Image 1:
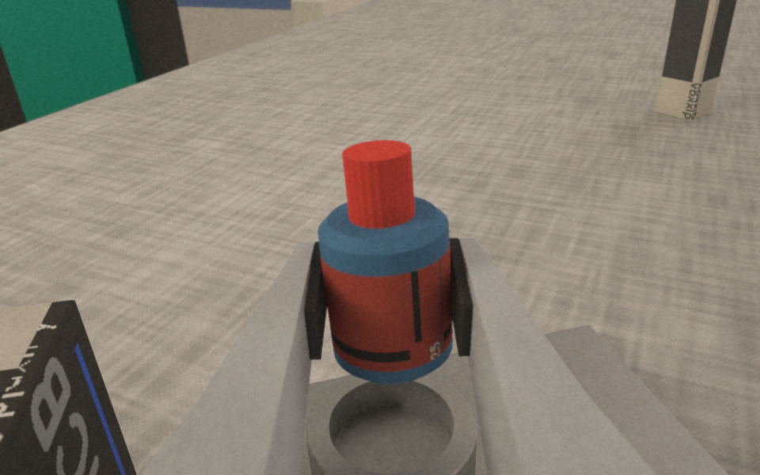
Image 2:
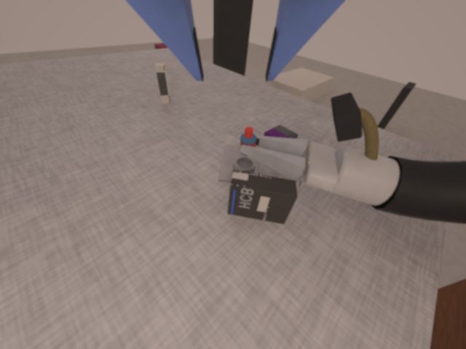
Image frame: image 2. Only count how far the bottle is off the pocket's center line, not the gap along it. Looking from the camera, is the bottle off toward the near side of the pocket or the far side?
Far side
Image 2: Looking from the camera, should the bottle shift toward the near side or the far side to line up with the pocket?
Near side
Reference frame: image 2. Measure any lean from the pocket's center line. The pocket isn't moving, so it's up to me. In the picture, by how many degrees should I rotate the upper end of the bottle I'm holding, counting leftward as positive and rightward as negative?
-4.3°
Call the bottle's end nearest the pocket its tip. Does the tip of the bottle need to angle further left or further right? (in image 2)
Further left
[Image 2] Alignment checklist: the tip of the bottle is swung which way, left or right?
right
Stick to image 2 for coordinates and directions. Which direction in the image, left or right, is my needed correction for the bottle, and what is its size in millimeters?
Left, 1 mm
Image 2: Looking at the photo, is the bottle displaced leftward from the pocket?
No
